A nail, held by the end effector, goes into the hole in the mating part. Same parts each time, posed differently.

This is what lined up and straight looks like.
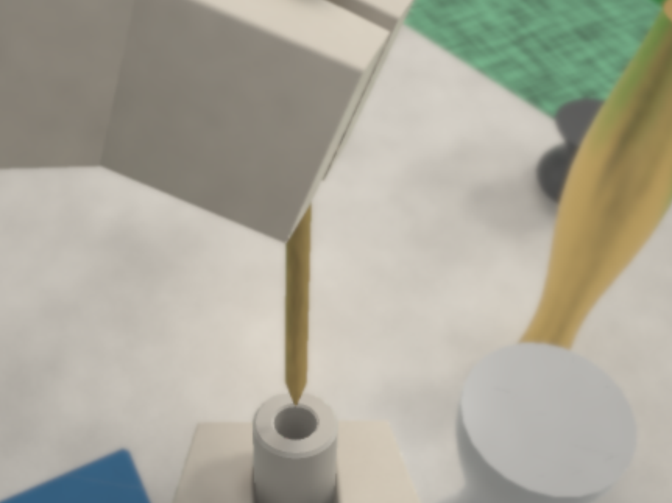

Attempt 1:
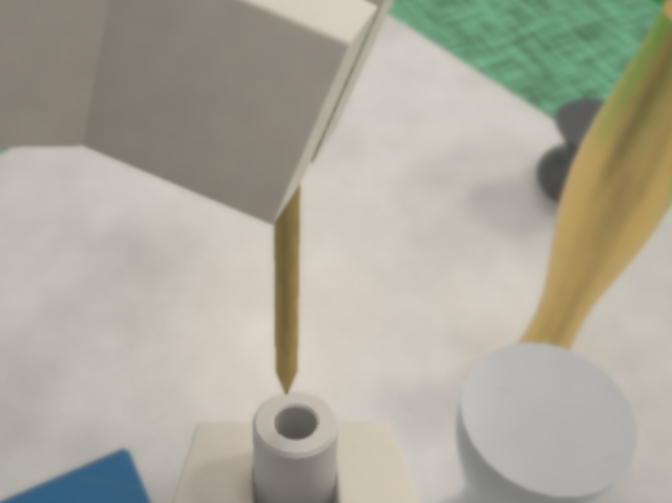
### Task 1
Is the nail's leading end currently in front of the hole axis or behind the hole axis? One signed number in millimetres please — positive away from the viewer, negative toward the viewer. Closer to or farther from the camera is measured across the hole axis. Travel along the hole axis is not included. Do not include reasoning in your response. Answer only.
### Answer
-0.2
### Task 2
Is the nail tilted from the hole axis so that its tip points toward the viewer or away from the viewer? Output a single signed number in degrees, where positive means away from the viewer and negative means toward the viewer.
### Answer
0
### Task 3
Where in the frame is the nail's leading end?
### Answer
(286, 393)
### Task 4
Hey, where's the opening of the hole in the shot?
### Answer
(295, 421)
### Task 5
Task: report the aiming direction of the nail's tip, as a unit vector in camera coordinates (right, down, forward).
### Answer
[0.00, 0.79, 0.61]
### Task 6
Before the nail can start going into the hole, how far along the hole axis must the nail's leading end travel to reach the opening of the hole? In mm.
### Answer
4.6 mm

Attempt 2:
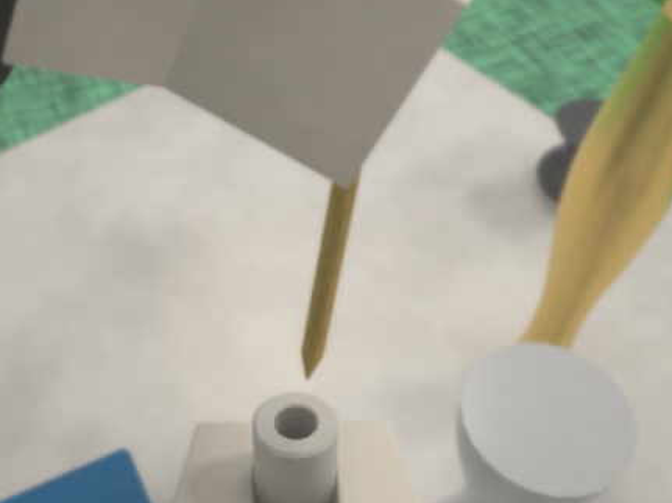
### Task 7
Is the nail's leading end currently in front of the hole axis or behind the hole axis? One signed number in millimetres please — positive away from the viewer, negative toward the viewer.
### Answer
-0.4
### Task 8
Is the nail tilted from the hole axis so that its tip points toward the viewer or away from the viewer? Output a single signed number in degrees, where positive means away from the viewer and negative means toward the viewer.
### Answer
-2
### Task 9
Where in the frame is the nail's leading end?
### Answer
(307, 378)
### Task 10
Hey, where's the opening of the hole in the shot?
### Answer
(295, 421)
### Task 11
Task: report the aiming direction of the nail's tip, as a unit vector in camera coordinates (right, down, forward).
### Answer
[-0.13, 0.81, 0.57]
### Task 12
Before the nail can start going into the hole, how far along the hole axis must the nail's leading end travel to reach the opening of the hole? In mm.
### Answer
7.1 mm

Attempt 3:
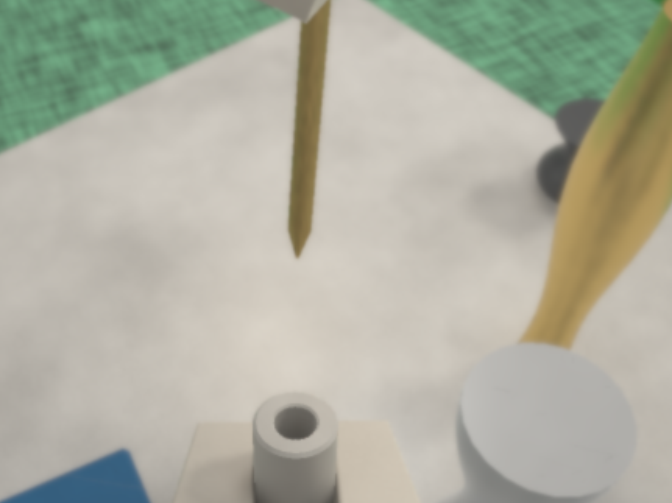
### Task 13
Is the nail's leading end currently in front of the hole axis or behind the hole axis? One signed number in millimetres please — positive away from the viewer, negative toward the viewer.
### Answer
4.4
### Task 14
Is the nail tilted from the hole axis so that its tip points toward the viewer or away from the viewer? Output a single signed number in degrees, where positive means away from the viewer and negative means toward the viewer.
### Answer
1
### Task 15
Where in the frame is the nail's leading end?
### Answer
(297, 257)
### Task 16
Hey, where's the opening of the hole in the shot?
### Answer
(295, 421)
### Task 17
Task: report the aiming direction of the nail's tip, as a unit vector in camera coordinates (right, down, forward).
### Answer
[-0.05, 0.78, 0.62]
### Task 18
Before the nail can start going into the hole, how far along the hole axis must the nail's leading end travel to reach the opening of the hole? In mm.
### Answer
19.2 mm

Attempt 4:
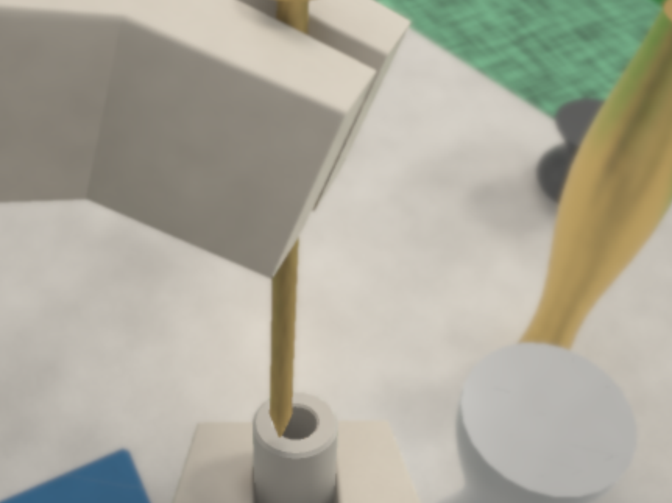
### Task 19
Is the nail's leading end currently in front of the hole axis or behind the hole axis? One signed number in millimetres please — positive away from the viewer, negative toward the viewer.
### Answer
-2.8
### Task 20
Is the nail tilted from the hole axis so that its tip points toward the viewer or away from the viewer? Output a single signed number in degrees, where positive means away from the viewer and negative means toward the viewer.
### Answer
-1
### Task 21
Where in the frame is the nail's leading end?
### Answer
(279, 436)
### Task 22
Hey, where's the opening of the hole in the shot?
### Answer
(295, 421)
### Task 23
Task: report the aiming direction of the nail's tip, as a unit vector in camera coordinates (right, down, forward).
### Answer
[-0.03, 0.81, 0.59]
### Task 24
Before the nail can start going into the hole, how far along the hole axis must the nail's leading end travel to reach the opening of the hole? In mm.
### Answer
0.7 mm

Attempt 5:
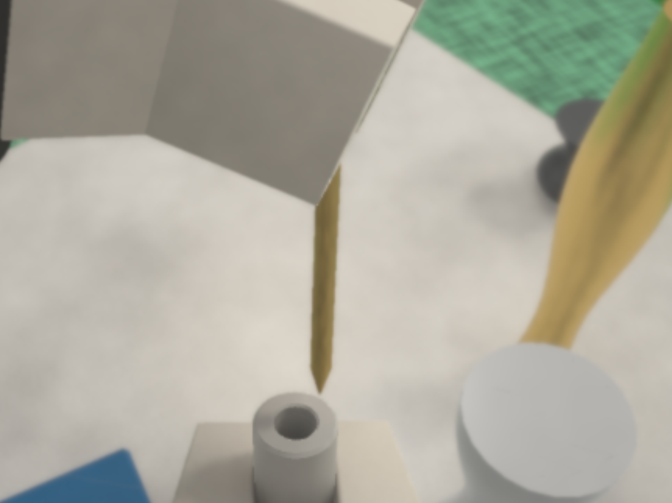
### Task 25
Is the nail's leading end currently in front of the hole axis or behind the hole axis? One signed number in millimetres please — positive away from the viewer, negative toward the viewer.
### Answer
1.7
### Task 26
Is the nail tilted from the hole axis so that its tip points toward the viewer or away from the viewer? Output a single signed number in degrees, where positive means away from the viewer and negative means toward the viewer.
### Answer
-8
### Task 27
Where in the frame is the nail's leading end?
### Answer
(319, 393)
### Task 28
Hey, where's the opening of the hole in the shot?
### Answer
(295, 421)
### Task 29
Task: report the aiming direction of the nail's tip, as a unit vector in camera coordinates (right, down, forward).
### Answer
[-0.01, 0.87, 0.49]
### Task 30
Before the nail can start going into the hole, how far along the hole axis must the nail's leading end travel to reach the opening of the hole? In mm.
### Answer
2.7 mm

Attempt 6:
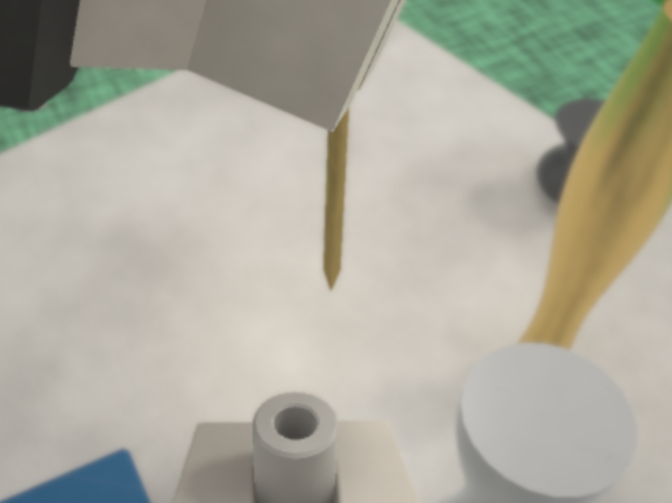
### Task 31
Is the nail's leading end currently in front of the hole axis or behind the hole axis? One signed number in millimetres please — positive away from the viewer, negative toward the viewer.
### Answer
20.9
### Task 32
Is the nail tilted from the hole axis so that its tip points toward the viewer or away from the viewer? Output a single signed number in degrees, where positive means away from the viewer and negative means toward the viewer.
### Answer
1
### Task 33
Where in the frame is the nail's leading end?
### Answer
(330, 290)
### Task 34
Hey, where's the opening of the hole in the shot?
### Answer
(295, 421)
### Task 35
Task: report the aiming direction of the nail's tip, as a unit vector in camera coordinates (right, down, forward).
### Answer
[0.00, 0.79, 0.61]
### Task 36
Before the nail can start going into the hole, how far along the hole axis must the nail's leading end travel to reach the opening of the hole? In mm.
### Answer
1.5 mm

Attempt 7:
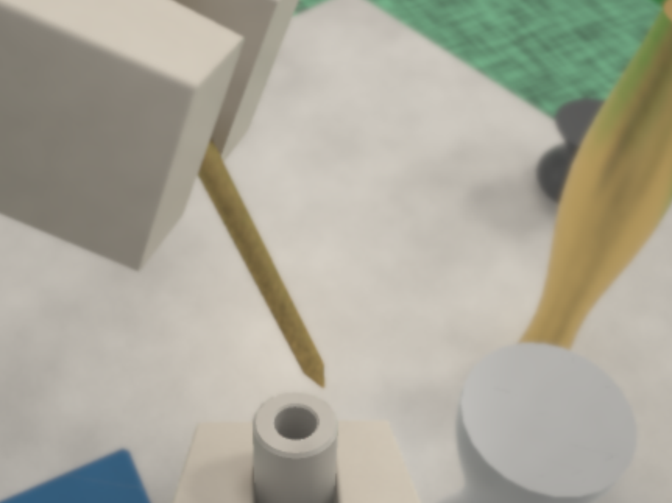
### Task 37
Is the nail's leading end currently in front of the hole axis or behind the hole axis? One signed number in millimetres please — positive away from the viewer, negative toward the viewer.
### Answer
-0.8
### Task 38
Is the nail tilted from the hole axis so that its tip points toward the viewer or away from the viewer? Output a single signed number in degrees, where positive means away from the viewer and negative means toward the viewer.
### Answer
7
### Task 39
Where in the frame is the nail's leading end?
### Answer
(323, 387)
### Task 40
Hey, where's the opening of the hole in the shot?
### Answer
(295, 421)
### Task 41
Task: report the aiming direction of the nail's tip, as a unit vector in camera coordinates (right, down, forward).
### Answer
[0.33, 0.69, 0.64]
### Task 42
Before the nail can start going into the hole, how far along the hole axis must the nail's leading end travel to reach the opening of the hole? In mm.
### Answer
6.3 mm
